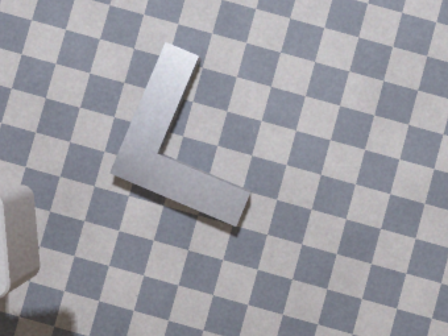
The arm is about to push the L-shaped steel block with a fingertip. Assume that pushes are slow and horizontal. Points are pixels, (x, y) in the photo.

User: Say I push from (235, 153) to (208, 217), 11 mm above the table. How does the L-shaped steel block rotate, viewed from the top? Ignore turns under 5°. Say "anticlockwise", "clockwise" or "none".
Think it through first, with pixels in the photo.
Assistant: In the photo, it goes mostly down.
The center of mass is at (173, 145).
The push's line passes right of the center of mass.
Pushing down, right of the center of mass, turns it clockwise.
Answer: clockwise
